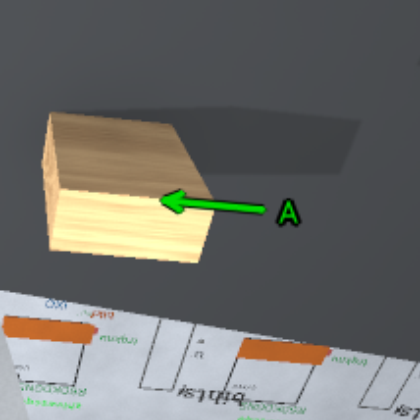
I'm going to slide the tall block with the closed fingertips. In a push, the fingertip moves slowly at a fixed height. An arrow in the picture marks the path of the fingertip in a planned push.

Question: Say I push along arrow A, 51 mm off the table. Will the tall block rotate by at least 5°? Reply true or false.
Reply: false

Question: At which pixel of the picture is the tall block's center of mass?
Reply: (117, 180)
